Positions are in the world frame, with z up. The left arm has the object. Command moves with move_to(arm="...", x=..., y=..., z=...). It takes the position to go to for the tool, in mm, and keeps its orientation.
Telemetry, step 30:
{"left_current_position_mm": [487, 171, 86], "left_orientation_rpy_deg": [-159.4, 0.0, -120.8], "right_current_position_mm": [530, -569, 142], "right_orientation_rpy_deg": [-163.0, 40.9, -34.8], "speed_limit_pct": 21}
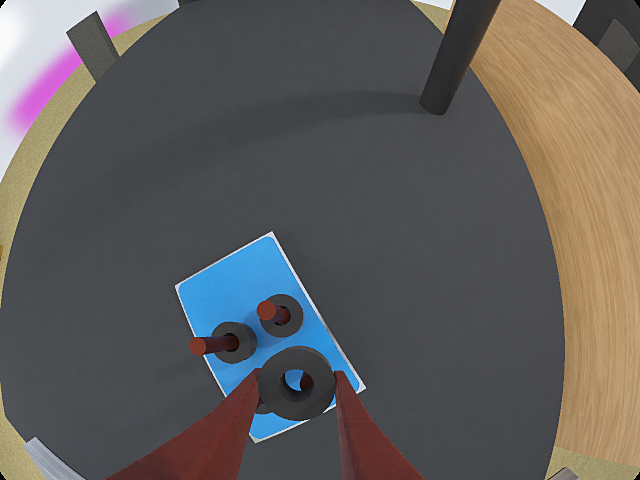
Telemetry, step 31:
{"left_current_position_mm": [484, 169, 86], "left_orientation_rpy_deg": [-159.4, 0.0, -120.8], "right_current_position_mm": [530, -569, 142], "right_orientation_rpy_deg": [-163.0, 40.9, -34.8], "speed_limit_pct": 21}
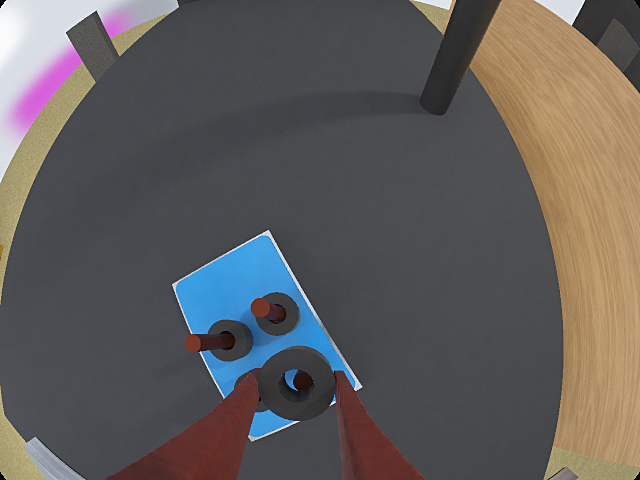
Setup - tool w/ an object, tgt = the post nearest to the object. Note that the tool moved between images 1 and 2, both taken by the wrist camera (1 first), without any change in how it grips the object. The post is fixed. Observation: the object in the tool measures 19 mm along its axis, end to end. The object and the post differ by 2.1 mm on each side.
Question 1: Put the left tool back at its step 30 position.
move_to(arm="left", x=487, y=171, z=86)
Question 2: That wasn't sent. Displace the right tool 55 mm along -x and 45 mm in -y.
move_to(arm="right", x=475, y=-614, z=142)
